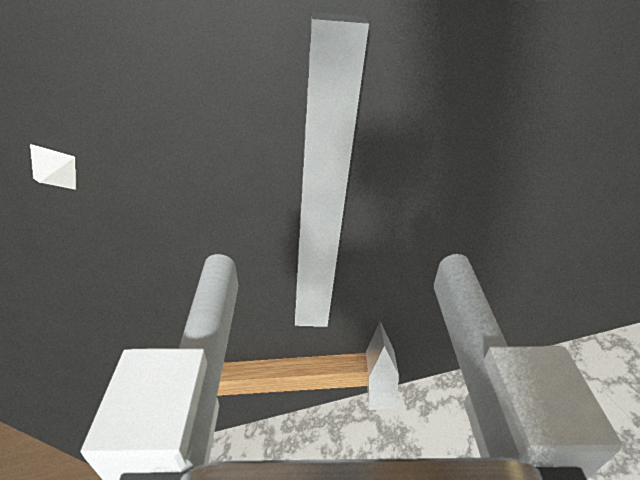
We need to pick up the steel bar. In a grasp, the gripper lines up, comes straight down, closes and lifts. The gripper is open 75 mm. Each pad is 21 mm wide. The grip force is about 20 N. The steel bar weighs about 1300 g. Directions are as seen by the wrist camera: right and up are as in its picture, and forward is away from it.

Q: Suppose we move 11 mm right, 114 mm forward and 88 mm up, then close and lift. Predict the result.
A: It swings in the fingers, since they grip too far from its center of mass.

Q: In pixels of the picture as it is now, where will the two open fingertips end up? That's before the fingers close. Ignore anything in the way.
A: (289, 125) and (402, 126)

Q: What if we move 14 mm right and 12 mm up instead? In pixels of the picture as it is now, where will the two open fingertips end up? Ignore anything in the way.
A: (274, 239) and (472, 239)

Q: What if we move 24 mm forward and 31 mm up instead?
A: (248, 197) and (419, 197)

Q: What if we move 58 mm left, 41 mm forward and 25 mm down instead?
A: (134, 317) and (291, 317)

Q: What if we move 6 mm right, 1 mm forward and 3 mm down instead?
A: (253, 279) and (450, 279)
